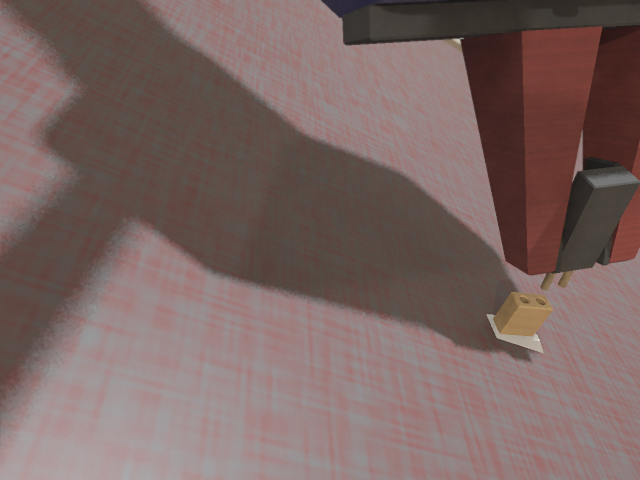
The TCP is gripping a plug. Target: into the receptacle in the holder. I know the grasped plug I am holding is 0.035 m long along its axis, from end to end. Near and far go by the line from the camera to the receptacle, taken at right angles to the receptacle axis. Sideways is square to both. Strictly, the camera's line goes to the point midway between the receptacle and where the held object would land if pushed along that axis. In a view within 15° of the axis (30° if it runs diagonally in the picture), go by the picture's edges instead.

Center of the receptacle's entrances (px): (532, 300)
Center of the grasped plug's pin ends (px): (553, 286)
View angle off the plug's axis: 48.2 degrees
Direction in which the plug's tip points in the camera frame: [-0.03, 0.73, 0.68]
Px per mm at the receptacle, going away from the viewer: 2.2
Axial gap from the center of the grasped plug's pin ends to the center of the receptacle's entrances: 7.0 mm
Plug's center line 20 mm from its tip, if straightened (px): (597, 227)
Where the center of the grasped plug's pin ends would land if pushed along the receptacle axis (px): (539, 304)
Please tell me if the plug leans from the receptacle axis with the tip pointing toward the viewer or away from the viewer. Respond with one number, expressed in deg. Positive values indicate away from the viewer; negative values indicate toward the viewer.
9.5
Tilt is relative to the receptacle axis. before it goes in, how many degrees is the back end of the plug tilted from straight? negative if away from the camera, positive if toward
+9.5°
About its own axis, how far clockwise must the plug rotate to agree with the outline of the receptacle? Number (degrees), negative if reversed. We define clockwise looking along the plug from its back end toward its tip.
7.0
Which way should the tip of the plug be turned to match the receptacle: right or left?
Left
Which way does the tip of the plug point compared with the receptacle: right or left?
Right
